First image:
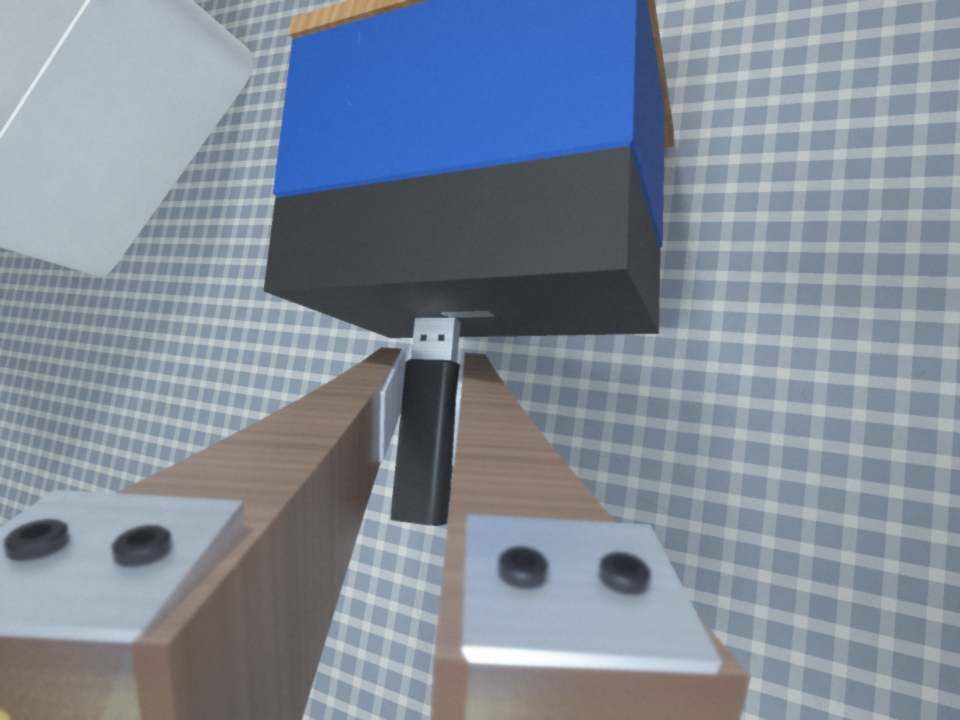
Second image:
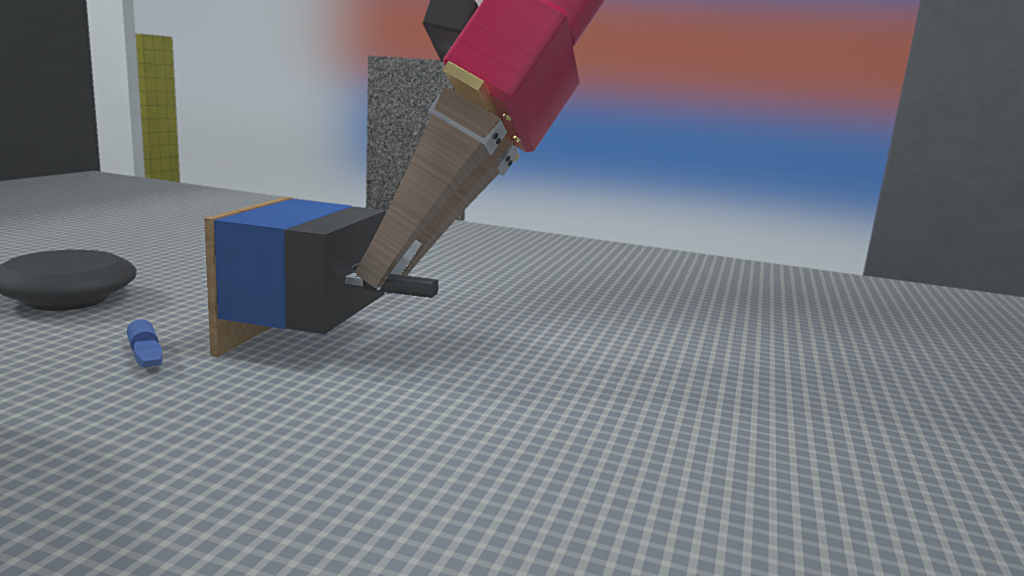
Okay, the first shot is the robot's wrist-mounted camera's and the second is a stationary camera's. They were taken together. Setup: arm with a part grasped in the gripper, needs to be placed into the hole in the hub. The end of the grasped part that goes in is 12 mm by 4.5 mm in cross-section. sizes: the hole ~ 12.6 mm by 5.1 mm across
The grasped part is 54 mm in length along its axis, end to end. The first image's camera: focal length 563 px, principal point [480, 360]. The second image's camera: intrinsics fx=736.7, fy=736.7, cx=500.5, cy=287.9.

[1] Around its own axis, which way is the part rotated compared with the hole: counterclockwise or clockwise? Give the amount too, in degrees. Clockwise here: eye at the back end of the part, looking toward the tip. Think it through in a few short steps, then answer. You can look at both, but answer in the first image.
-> Across its tip, its midline runs from [418, 319] to [457, 319]
Matched to the hole, that would run from [418, 319] to [457, 318]
So it's rolled about 2° clockwise
=> Clockwise, 2°

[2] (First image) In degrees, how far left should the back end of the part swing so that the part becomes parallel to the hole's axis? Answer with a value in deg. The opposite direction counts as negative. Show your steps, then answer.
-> Tip at [437, 319]
50 mm back along its center line: [420, 505]
If it were straight, that would be at [423, 505]
The difference has a component of 2.8 px left
At about 3.84 px/mm, that's 2.8 / 3.84 = 0.7 mm
Its back end leans asin(0.7 / 50) = 1° that way, so its tip points right
=> -1

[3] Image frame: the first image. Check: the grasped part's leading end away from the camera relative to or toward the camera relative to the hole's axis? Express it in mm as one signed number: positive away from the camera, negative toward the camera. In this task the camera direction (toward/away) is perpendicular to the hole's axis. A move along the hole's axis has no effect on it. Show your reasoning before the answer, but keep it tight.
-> The first image: tip at [437, 319], hole at [467, 314]
The second image: tip at [349, 278], hole at [356, 268]
Let g be the gap along the axis, d the offset away from the first image's camera, and s the offset to the right in the first image
s ≈ -7.9 mm
In the first image it looks 1.9 mm out along the axis: 0.97 g + 0.23 d + 0.01 s = 1.9
In the second image it looks 6.1 mm across the axis (down is positive): 0.98 d + 0.18 s = 6.1
Solving: g = 0.2 mm, d = 7.7 mm
=> 7.7

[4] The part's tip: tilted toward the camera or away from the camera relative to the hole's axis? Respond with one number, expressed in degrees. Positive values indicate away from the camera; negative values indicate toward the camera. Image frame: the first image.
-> 1

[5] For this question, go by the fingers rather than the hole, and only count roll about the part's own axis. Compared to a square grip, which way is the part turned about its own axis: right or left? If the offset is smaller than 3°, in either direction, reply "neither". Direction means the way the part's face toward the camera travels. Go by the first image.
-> Left

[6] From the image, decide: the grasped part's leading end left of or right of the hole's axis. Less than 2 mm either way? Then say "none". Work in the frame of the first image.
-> Left

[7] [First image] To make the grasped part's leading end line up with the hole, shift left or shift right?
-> Right
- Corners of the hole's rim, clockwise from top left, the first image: [442, 312], [486, 311], [493, 315], [450, 317]
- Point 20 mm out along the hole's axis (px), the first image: [462, 390]
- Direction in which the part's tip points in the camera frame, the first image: [0.08, -0.98, 0.16]
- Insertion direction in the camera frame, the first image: [0.06, -0.99, 0.15]
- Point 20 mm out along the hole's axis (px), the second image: [387, 273]
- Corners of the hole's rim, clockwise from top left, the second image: [352, 267], [360, 262], [360, 270], [352, 275]
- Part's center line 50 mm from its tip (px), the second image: [428, 287]
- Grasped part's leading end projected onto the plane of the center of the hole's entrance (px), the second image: [349, 278]
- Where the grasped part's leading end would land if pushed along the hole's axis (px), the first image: [437, 318]
